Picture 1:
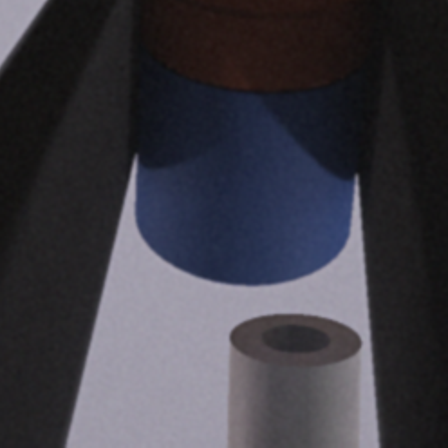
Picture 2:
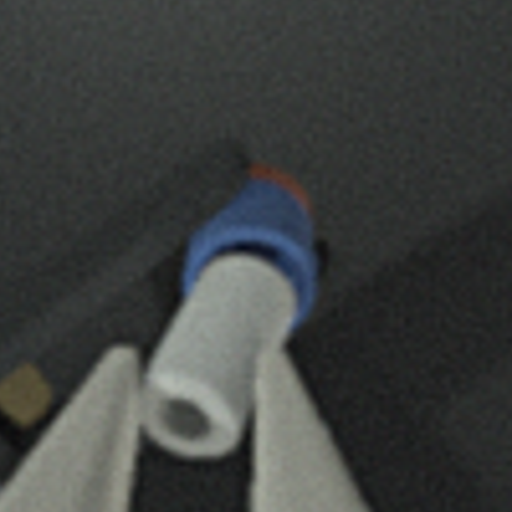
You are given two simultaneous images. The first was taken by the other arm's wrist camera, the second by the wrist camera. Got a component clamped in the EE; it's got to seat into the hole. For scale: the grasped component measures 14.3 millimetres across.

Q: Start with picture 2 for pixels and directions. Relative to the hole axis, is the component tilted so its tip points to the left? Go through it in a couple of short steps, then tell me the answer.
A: Tip at (247, 296)
20 mm back along its center line: (200, 388)
If it were straight, that would be at (244, 370)
The difference has a component of 43.3 px to the left
At about 7.76 px/mm, that's 43.3 / 7.76 = 5.6 mm
Its back end leans asin(5.6 / 20) = 16° that way, so its tip points to the right
Answer: no

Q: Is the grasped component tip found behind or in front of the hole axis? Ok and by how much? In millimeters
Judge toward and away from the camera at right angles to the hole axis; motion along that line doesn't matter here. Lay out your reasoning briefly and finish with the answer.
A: Picture 2: tip at (247, 296), hole at (249, 286)
Picture 1: tip at (295, 338), hole at (242, 216)
Let g be the gap along the axis, d the offset away from picture 2's camera, and s the offset to the right in picture 2
s ≈ -0.3 mm
In picture 2 it looks 1.4 mm out along the axis: 0.47 g + 0.88 d = 1.4
In picture 1 it looks 12.1 mm out along the axis: 0.81 g + 0.39 d - 0.43 s = 12.1
Solving: g = 18.9 mm, d = -8.5 mm
Answer: in front, 8.5 mm

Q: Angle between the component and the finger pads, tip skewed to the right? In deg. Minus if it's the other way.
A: 17

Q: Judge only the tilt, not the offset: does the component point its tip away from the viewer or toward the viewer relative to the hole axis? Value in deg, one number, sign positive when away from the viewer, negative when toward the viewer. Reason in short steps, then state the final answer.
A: Tip at (247, 296)
20 mm back along its center line: (200, 388)
If it were straight, that would be at (244, 370)
The difference has a component of 24.2 px away from the viewer
At about 6.44 px/mm, that's 24.2 / 6.44 = 3.8 mm
Its back end leans asin(3.8 / 20) = 11° that way, so its tip points toward the viewer
Answer: -11

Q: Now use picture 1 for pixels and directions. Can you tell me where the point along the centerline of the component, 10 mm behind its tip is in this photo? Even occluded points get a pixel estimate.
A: (293, 431)

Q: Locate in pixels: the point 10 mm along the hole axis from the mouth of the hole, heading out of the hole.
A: (236, 300)

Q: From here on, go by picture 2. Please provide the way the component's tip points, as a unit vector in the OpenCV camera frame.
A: [0.27, -0.44, 0.86]

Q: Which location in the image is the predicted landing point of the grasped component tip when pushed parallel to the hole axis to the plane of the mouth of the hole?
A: (249, 238)

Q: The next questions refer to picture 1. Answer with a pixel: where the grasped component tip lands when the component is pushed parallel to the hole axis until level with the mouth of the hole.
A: (309, 188)
